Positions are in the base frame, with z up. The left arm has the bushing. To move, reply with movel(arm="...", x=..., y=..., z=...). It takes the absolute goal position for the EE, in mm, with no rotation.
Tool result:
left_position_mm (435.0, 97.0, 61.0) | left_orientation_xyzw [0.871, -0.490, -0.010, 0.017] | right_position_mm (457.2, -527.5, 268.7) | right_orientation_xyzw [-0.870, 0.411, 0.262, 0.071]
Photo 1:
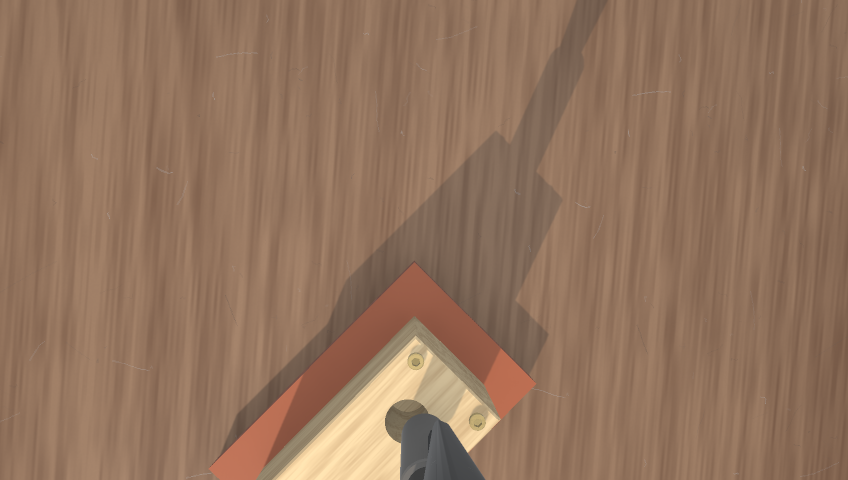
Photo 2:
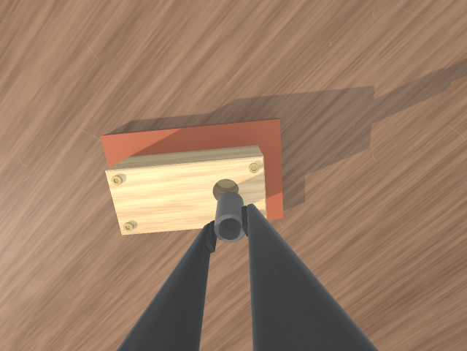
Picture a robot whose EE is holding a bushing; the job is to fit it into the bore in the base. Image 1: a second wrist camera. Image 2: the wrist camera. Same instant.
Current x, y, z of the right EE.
(457.2, -527.5, 268.7)
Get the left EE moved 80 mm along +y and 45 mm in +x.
movel(arm="left", x=480.0, y=177.0, z=61.0)
